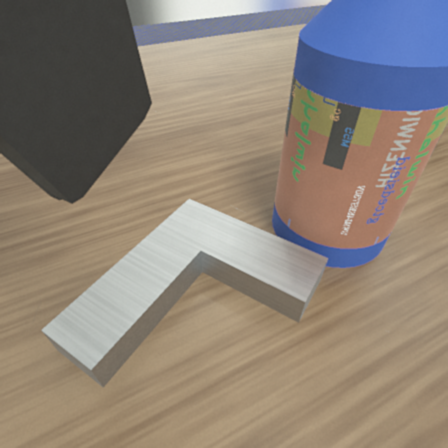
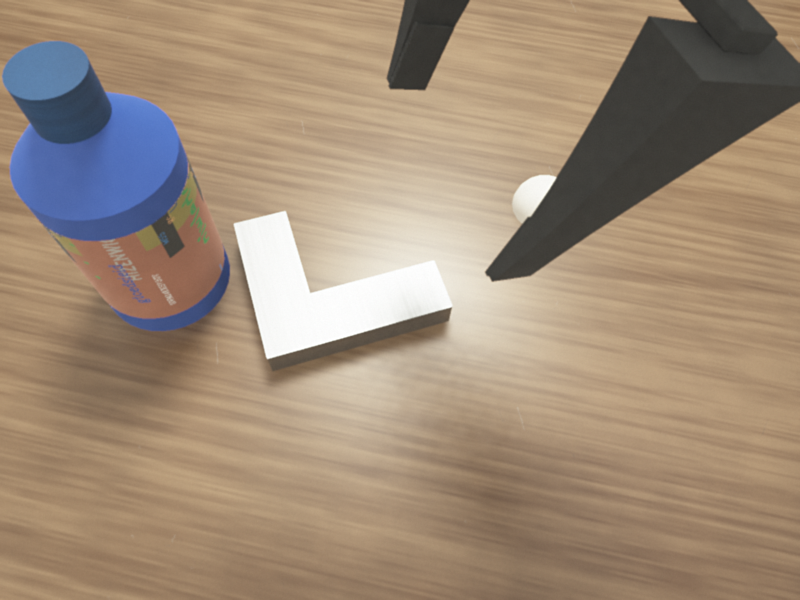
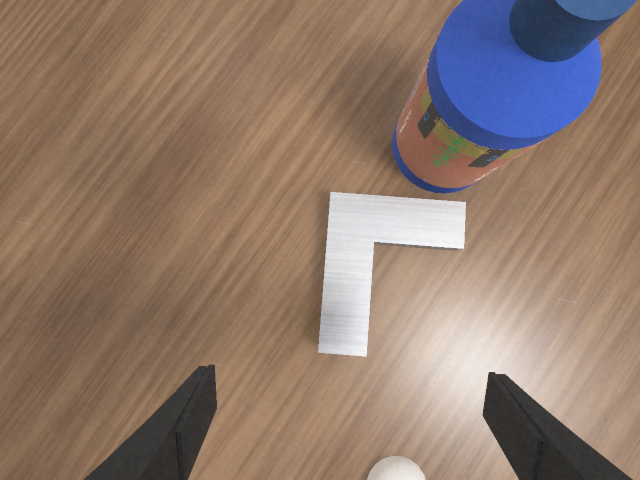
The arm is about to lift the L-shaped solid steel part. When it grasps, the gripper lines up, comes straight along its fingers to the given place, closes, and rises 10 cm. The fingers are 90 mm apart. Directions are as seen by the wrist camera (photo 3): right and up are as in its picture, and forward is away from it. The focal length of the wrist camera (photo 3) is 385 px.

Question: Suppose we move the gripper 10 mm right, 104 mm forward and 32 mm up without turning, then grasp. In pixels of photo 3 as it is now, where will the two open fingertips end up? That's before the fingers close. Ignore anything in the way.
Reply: (279, 269) and (428, 272)

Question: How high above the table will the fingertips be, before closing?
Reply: 9 mm

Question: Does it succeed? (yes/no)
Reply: yes
